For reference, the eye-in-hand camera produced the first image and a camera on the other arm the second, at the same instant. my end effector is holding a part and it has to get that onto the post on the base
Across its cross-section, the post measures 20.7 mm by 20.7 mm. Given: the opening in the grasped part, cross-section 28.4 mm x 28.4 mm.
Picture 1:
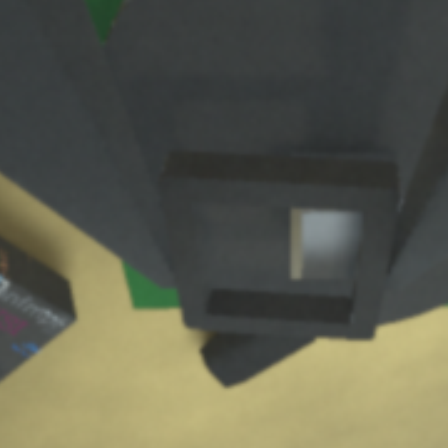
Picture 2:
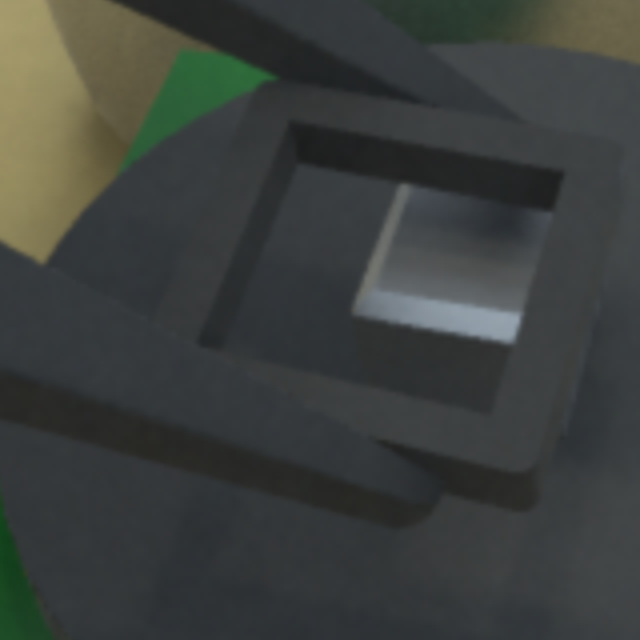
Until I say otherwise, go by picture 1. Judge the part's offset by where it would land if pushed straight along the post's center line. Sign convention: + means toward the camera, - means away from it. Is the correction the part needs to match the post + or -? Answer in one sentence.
The correction is -.

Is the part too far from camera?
No

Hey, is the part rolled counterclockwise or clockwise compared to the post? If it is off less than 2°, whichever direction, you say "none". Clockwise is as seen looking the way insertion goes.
none

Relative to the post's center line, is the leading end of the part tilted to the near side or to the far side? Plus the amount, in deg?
3° to the near side

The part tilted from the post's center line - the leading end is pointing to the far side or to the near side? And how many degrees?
3° to the near side

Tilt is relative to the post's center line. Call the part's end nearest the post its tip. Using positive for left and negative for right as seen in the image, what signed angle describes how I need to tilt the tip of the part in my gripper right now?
5°
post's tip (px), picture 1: (345, 247)
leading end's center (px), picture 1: (281, 241)
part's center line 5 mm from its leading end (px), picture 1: (279, 260)
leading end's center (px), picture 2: (389, 300)
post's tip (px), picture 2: (474, 241)
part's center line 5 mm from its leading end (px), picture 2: (385, 270)
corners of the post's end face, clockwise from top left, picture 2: (417, 171), (573, 194), (536, 317), (372, 289)
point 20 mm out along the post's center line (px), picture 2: (455, 102)
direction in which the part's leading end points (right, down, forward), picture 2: [0.19, 0.69, 0.69]
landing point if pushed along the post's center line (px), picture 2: (394, 325)
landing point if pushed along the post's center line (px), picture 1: (281, 227)

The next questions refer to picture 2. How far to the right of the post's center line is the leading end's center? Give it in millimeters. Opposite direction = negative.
-9.2

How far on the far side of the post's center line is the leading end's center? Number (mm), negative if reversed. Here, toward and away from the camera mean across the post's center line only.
-9.5

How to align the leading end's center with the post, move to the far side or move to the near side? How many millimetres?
9.5 mm to the far side
